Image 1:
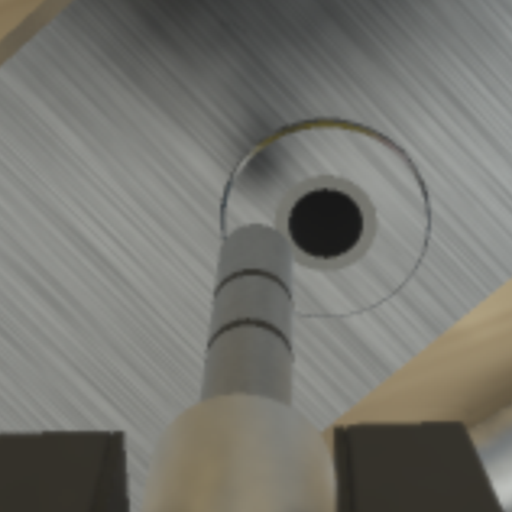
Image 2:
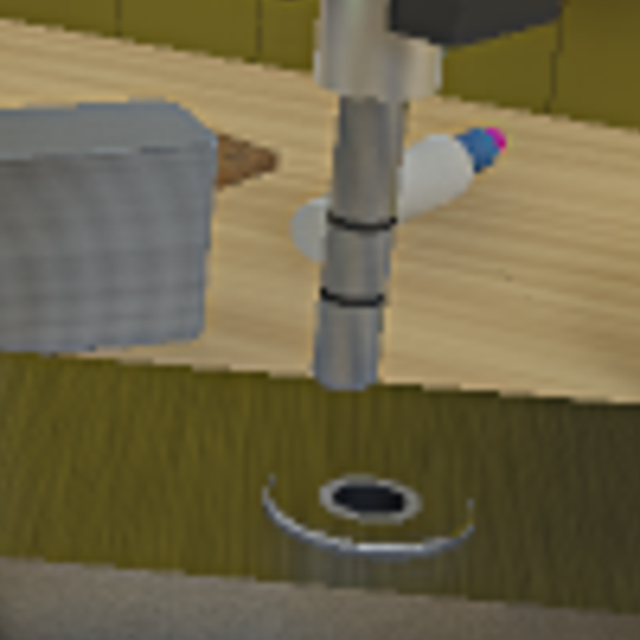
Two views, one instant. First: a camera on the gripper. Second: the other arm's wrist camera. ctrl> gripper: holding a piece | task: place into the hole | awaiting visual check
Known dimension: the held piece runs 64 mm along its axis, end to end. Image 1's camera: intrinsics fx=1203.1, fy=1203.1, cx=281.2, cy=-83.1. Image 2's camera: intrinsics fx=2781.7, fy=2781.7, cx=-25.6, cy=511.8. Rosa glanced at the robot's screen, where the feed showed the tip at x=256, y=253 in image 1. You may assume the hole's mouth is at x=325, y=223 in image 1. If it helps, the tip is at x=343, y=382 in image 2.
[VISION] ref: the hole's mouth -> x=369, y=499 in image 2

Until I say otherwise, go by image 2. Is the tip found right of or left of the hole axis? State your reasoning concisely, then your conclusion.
Tip at x=343, y=382, hole at x=369, y=499
Gap along the axis ≈ 9.6 mm
Pushed straight in, it lands at x=333, y=472
Its miss has a component of 39.0 px left
Scale that way ≈ 10.44 px/mm
Offset = 39.0 / 10.44 = 3.7 mm
=> Left

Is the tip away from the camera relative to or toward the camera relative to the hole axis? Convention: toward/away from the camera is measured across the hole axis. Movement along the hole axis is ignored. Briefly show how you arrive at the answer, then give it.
Image 2: tip at x=343, y=382, hole at x=369, y=499
Image 1: tip at x=256, y=253, hole at x=325, y=223
Let g be the gap along the axis, d the offset away from image 2's camera, and s the offset to the right in image 2
s ≈ -3.7 mm
In image 2 it looks 10.9 mm out along the axis: 0.9 g + 0.43 d = 10.9
In image 1 it looks 2.2 mm out along the axis: 0.43 g - 0.73 d - 0.53 s = 2.2
Solving: g = 9.6 mm, d = 5.3 mm
=> Away
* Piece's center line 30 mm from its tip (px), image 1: x=241, y=478
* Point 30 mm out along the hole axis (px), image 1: x=336, y=412
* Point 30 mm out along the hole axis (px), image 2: x=403, y=203
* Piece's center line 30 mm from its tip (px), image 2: x=376, y=81
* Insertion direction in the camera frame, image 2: [-0.04, 0.90, 0.44]
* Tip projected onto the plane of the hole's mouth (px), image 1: x=259, y=205
